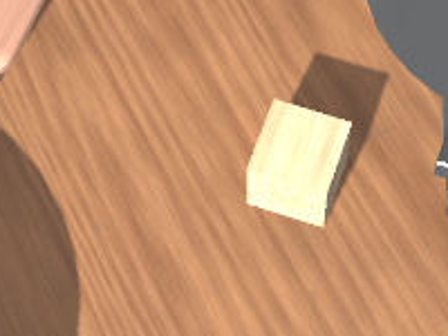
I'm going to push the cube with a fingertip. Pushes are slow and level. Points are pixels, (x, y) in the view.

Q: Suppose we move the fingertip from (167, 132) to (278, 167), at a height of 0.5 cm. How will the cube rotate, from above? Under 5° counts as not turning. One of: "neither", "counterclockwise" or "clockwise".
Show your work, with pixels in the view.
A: In the view, it goes mostly right.
The center of mass is at (298, 163). Projected to the push's height, it's at (298, 174).
The push's line passes through the center of mass.
Pushing right, through the center of mass, slides it with almost no turn.
Answer: neither
